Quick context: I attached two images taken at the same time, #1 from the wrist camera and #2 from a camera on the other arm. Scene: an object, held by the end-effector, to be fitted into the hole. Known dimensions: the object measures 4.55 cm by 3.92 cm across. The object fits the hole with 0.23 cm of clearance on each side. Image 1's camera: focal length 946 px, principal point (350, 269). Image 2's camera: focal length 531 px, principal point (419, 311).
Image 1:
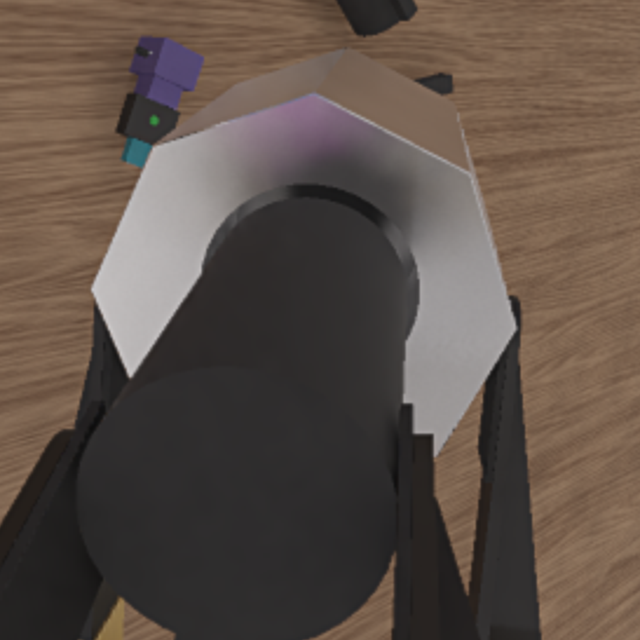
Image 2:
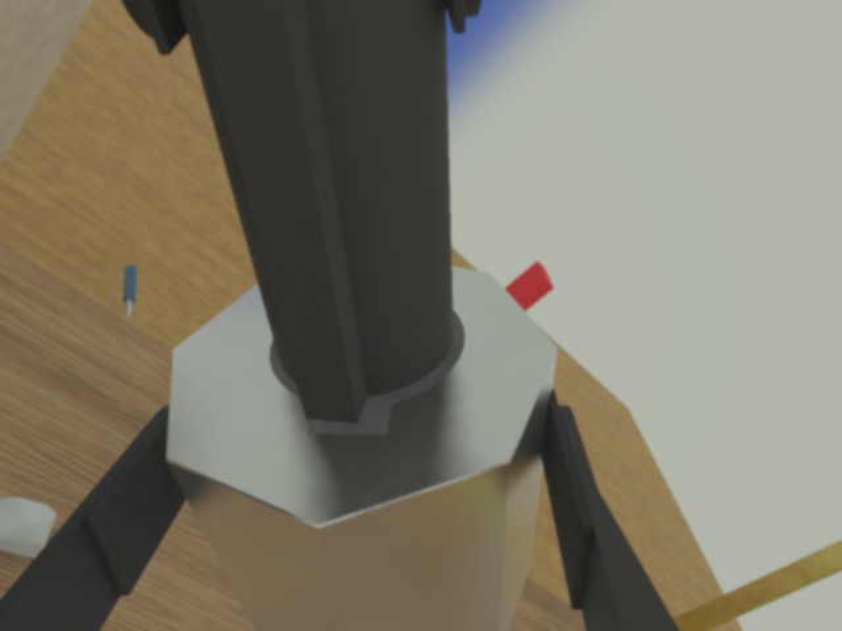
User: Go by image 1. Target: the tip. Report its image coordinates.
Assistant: (307, 293)
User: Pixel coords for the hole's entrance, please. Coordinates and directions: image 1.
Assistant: (309, 291)
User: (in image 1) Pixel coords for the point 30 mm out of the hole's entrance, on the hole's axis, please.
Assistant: (289, 352)
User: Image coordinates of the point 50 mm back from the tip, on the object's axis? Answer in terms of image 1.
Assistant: (269, 410)
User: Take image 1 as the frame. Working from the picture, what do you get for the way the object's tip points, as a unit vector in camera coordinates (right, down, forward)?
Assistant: [0.07, -0.32, 0.94]
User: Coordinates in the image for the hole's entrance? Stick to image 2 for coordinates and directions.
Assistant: (367, 337)
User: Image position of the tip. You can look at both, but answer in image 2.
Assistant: (366, 334)
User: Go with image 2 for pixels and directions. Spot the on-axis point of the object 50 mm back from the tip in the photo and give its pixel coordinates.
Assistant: (332, 103)
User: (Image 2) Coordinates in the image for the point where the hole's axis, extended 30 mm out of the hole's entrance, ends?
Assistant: (350, 215)
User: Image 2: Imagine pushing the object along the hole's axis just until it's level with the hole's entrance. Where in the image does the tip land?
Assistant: (366, 338)
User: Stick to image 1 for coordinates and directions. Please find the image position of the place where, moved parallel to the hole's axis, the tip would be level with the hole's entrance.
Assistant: (308, 292)
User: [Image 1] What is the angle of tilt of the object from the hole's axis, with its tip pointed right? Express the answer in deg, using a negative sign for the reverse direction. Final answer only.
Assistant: 0.0
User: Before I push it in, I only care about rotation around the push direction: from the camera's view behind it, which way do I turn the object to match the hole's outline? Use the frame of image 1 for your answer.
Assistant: Counterclockwise
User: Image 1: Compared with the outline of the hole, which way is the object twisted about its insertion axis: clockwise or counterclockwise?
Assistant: It's twisted clockwise.
